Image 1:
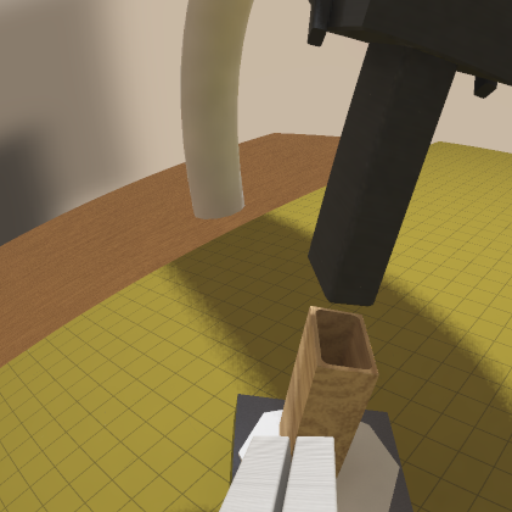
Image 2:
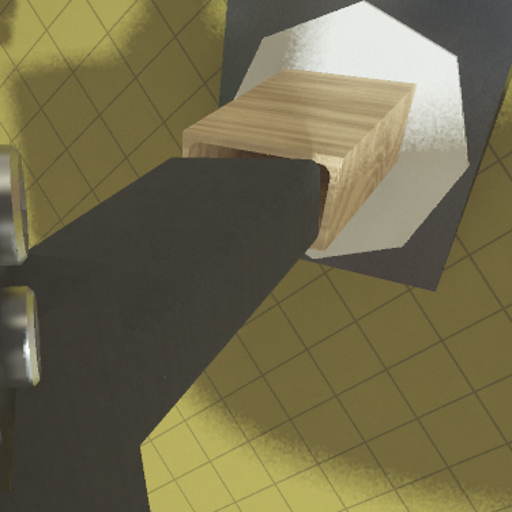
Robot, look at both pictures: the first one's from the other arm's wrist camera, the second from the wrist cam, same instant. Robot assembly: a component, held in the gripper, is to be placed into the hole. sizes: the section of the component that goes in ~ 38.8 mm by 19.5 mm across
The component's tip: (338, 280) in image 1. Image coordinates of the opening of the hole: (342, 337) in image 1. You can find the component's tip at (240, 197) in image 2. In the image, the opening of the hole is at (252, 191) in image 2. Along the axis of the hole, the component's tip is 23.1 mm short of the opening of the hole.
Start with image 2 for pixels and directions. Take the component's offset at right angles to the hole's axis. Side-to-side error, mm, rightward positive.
6 mm
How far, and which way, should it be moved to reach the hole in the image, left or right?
6 mm left
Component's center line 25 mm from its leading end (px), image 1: (355, 224)
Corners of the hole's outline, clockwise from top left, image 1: (315, 308), (358, 316), (373, 370), (322, 363)
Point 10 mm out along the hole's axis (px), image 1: (348, 317)
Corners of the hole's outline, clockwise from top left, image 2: (189, 140), (332, 165), (317, 243), (185, 212)
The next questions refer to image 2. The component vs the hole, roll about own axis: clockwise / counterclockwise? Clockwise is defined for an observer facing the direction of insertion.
Counterclockwise
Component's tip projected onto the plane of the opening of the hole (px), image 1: (324, 327)
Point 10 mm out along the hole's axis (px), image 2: (237, 204)
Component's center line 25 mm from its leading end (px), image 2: (194, 237)
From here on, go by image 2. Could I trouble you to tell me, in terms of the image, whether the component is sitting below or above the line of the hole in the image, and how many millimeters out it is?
Above, 8 mm
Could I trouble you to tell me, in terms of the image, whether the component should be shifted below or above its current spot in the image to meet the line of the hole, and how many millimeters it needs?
Below, 8 mm
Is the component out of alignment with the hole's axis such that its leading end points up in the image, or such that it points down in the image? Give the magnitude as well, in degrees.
0.0°
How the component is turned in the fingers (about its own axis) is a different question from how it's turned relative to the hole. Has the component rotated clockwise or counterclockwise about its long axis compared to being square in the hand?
Counterclockwise
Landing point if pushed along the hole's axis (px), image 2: (276, 167)
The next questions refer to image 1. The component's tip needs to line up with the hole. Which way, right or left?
Right
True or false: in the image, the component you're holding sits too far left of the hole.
True
